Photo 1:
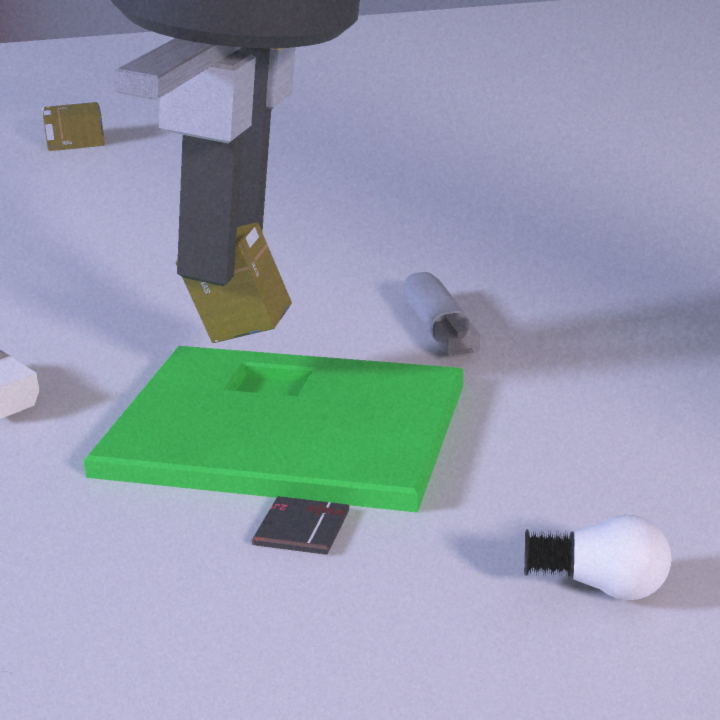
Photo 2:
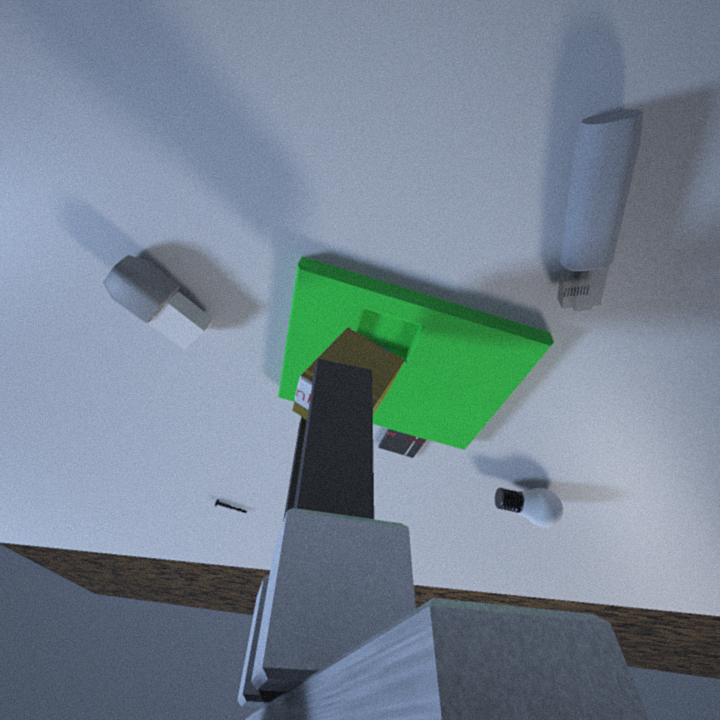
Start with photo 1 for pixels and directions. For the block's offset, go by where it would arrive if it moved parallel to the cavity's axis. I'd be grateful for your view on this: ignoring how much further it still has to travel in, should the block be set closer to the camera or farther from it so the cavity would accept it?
closer
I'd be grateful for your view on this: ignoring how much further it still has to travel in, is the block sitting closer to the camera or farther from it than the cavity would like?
farther
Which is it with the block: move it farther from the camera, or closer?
Move it closer to the camera, 4 mm.
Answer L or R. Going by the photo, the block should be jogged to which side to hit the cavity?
R
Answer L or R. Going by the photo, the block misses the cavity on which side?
L
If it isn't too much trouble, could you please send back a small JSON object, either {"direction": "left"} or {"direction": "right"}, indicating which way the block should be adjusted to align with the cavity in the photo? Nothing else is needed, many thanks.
{"direction": "right"}
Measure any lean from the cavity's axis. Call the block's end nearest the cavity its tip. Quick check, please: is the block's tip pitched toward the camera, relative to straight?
Yes
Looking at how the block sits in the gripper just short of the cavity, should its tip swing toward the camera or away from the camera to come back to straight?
Its tip should swing 5.0° away from the camera.
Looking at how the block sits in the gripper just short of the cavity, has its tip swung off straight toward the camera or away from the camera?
Its tip has swung 5.0° toward the camera.
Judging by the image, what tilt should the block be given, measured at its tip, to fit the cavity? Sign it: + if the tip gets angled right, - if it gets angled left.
-18.2°
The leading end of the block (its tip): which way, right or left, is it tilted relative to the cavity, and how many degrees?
Right, 18.2°
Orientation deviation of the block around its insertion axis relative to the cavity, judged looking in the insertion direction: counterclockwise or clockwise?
clockwise
